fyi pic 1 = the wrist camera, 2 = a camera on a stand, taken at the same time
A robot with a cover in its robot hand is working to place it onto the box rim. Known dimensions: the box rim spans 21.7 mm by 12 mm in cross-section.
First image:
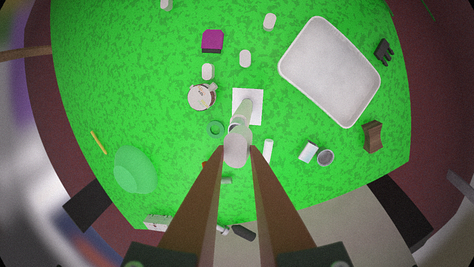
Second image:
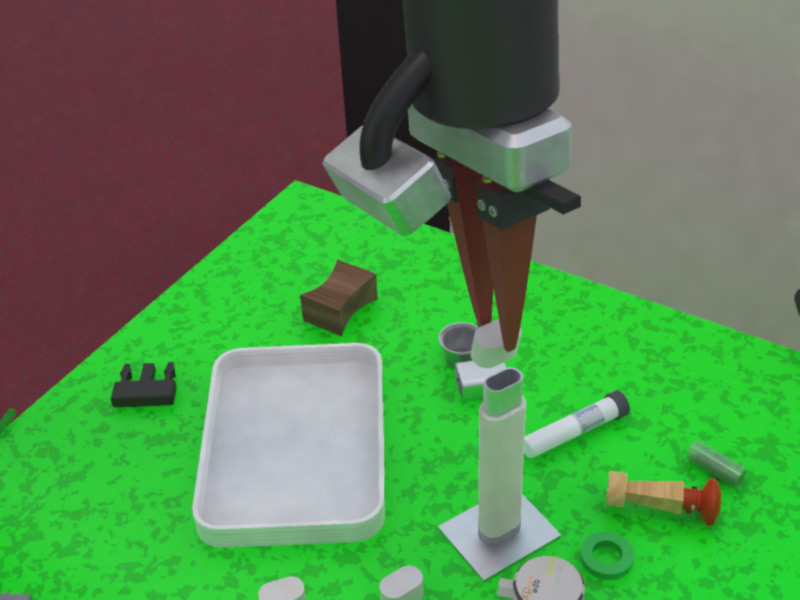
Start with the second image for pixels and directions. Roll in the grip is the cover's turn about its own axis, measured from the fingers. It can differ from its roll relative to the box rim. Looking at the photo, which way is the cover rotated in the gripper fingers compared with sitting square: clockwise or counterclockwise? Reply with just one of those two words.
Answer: clockwise
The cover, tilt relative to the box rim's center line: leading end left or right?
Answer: left
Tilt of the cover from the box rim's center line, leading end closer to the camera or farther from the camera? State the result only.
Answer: farther
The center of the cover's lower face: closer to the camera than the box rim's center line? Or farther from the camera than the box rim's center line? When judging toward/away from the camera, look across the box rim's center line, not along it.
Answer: farther
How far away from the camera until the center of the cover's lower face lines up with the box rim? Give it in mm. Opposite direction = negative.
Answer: -4.2
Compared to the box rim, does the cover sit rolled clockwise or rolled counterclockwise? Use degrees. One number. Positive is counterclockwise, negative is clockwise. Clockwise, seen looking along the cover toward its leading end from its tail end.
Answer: -1
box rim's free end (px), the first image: (235,135)
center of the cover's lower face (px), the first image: (241,141)
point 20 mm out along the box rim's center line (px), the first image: (231,146)
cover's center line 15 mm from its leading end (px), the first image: (235,151)
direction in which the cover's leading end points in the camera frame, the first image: [0.30, -0.35, 0.89]
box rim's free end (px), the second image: (503,379)
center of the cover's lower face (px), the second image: (493,353)
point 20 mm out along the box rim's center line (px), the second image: (504,351)
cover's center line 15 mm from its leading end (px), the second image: (498,333)
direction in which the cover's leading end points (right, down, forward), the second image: [-0.08, 0.67, 0.73]
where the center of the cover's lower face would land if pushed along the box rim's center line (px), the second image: (493,373)
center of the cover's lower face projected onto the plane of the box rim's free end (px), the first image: (243,134)
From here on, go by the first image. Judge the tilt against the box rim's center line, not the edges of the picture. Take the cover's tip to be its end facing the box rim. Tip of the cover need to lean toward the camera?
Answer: No
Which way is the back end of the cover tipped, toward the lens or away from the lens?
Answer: Away from the lens
